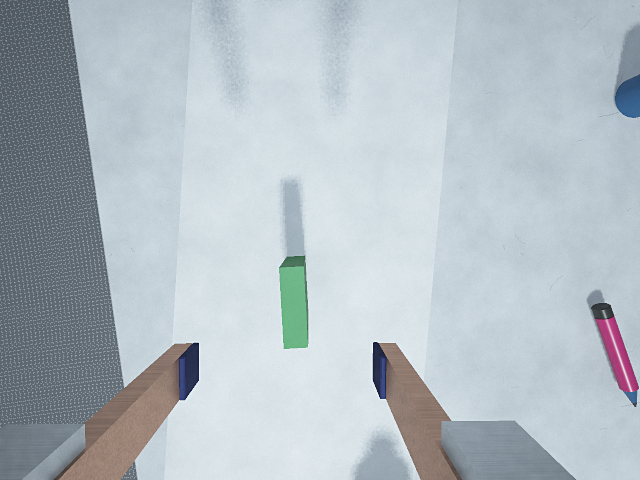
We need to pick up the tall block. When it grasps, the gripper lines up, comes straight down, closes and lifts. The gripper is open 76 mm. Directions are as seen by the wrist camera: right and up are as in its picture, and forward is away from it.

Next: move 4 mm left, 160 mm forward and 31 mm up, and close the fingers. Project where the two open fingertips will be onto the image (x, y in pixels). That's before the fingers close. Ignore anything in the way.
[255, 264] and [341, 265]

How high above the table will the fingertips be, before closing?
42 mm

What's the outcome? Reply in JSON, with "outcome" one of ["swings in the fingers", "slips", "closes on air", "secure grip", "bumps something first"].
{"outcome": "secure grip"}
